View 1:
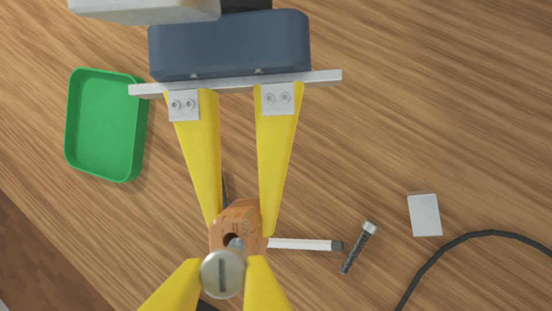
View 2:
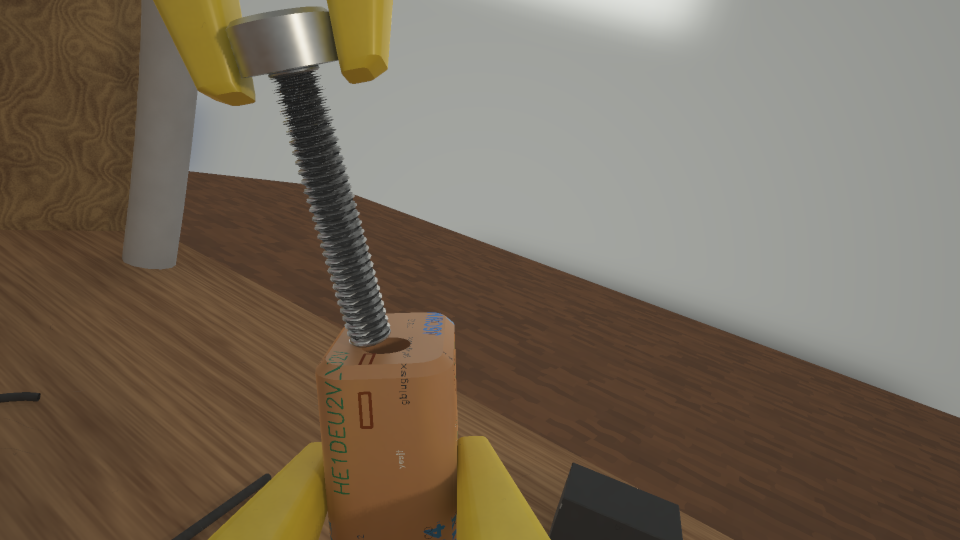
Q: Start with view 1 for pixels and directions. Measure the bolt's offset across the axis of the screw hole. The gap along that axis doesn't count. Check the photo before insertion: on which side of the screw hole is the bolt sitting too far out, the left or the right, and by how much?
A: The right, 3.1 mm
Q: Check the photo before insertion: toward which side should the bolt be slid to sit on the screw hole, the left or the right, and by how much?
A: The left, 3.1 mm
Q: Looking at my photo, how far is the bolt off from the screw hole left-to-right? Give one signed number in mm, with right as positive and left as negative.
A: +3.1 mm
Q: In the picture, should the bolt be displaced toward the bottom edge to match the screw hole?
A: No
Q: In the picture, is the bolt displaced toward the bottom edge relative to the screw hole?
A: Yes
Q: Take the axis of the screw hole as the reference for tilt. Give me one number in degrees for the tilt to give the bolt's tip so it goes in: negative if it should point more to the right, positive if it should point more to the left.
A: -9°
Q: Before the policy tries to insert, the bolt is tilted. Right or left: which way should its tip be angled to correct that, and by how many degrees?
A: Right, 9 degrees
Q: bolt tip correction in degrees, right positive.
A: 9
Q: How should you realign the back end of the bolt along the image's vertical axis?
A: Tilt it down
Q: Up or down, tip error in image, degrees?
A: Down 11°
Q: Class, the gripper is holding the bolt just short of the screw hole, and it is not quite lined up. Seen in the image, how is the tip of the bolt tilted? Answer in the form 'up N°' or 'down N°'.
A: down 11°
